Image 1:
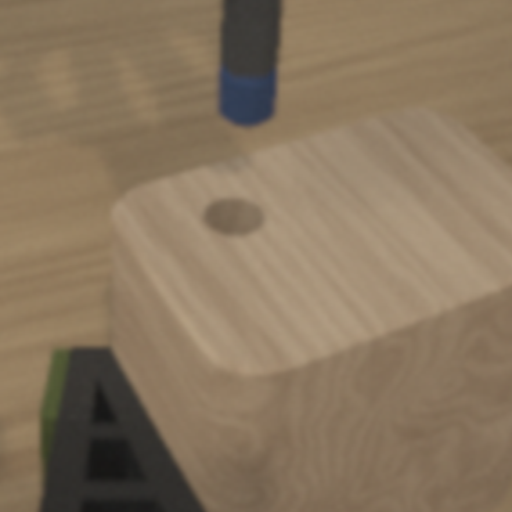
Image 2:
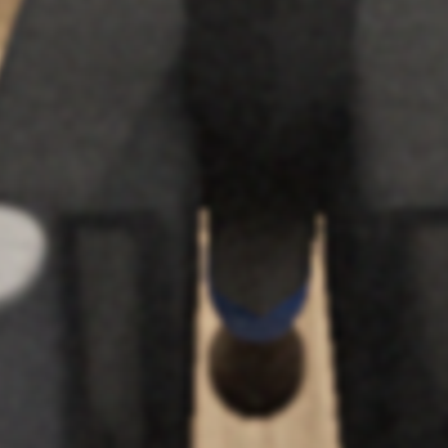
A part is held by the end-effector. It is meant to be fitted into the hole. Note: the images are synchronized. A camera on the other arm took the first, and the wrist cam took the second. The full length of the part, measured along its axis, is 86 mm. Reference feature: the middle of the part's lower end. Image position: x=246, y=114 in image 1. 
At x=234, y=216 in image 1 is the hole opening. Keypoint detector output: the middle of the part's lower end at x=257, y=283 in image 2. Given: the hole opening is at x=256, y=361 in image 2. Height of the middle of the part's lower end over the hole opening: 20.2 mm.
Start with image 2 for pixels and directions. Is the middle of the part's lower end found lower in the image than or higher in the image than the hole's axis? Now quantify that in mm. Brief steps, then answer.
Bottom at x=257, y=283, hole at x=256, y=361
Gap along the axis ≈ 20.2 mm
Pushed straight in, it lands at x=256, y=336
Its miss has a component of 25.5 px up in the image
Scale that way ≈ 12.32 px/mm
Offset = 25.5 / 12.32 = 2.1 mm
Answer: 2.1 mm higher
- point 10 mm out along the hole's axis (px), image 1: x=236, y=164
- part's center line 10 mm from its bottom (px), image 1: x=249, y=55
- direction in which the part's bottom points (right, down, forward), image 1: [0.00, 0.81, 0.58]
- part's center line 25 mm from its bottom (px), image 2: x=261, y=187
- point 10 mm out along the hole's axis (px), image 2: x=257, y=339
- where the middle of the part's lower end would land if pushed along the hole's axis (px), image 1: x=240, y=224
